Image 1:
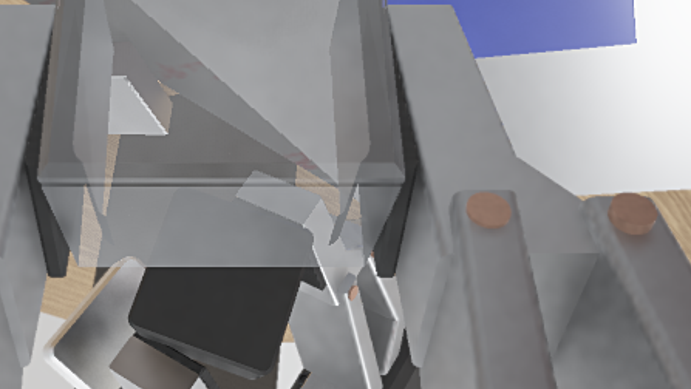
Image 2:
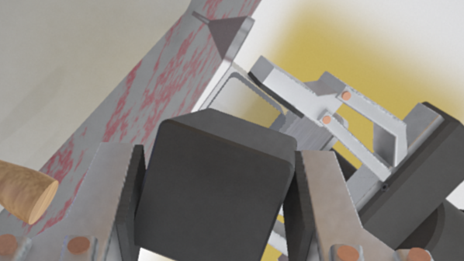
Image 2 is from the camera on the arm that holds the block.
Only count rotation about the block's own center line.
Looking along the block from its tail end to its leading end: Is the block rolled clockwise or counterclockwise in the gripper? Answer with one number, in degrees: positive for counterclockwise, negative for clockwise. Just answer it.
-16.0
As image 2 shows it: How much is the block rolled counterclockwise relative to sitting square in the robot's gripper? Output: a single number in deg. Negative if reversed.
-16.0
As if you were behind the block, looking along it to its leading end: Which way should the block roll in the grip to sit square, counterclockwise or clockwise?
counterclockwise
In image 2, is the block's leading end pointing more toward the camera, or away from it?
away
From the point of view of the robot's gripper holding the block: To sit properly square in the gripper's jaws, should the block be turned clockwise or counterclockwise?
counterclockwise
